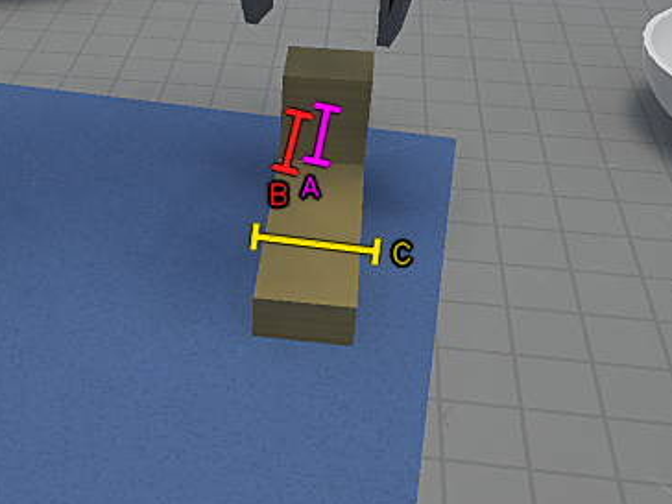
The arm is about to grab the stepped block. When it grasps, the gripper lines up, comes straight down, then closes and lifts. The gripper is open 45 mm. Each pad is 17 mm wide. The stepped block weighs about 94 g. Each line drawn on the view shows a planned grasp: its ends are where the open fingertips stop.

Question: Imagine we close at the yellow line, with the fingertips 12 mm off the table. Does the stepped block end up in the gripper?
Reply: Yes.
